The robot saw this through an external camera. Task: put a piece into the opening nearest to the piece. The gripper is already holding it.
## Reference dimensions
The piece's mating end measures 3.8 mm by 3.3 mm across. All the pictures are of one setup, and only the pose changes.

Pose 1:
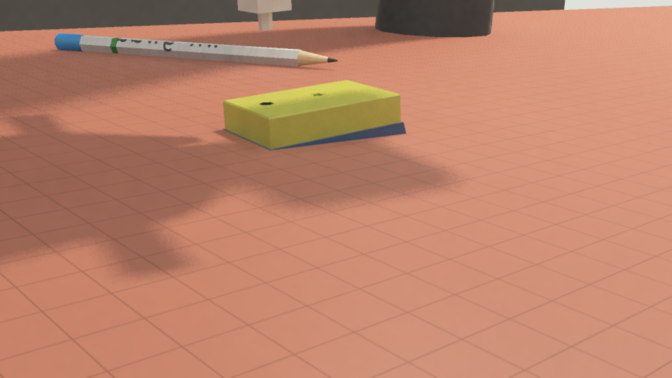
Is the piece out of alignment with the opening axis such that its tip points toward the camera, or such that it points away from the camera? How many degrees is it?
0°
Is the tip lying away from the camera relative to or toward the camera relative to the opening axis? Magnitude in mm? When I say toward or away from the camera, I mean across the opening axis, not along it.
toward, 3 mm
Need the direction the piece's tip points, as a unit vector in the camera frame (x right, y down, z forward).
[0.03, 0.94, 0.33]

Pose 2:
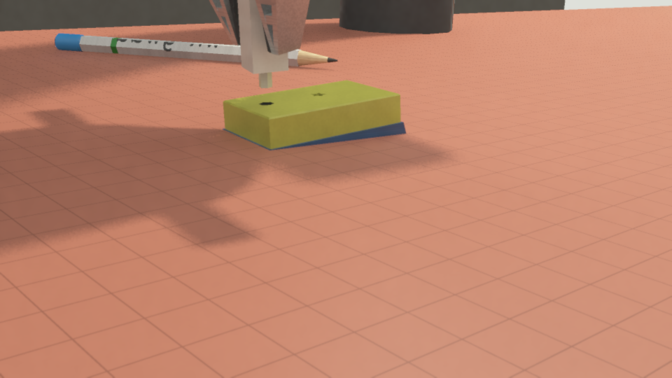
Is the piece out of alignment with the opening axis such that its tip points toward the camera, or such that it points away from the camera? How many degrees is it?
away, 1°
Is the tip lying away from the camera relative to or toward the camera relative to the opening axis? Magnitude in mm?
away, 2 mm
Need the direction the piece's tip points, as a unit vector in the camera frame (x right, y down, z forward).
[0.02, 0.94, 0.35]

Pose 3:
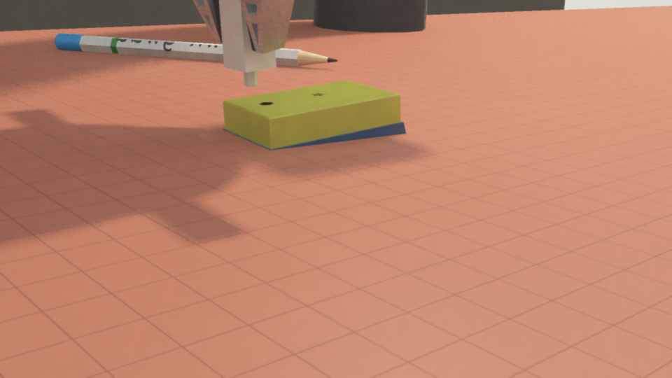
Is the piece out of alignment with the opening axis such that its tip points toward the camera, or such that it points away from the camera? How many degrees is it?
0°
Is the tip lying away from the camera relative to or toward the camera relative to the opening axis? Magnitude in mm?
away, 3 mm
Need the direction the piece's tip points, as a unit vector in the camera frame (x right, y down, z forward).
[0.03, 0.94, 0.33]

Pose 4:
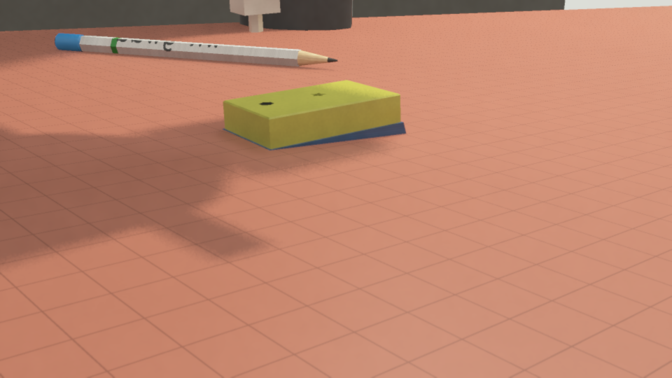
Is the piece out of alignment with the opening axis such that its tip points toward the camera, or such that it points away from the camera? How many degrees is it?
0°
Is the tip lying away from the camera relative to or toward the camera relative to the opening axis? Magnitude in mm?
toward, 1 mm
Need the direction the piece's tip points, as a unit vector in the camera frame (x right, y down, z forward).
[0.03, 0.94, 0.33]

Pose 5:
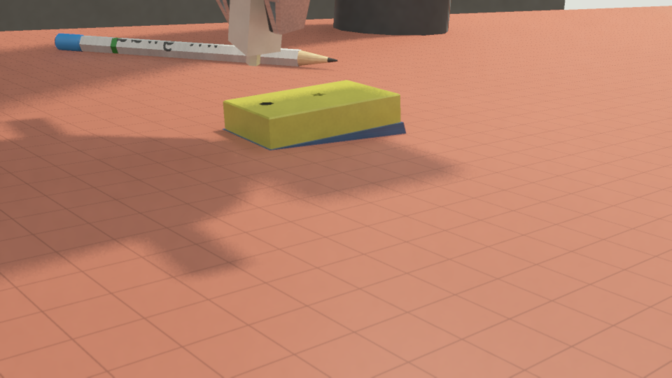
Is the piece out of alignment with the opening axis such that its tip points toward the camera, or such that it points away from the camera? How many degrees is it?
away, 15°
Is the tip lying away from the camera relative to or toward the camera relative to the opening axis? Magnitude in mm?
toward, 2 mm
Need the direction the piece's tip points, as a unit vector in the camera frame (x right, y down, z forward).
[-0.12, 0.83, 0.54]

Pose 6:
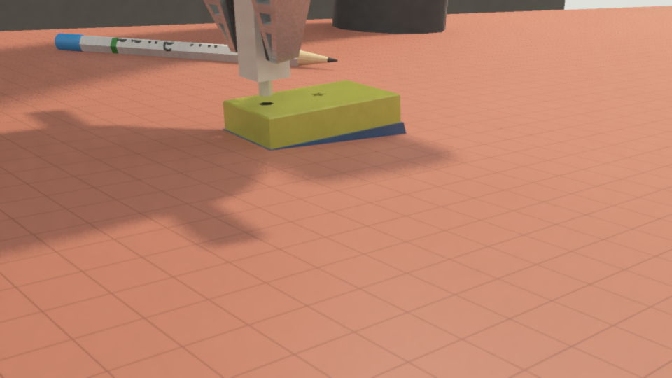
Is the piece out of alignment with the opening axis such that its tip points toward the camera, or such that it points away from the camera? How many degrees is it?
0°
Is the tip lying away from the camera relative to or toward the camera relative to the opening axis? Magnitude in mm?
0 mm
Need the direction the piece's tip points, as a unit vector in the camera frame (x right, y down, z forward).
[0.03, 0.94, 0.33]
